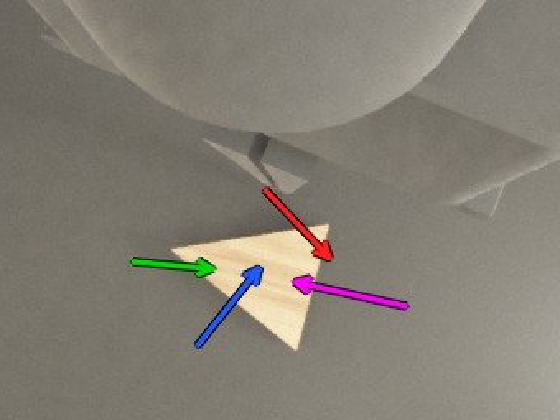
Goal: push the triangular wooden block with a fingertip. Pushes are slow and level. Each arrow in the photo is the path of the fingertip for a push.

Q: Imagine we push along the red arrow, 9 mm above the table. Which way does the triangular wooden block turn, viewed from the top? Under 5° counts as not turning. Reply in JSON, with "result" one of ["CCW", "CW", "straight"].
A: {"result": "CW"}
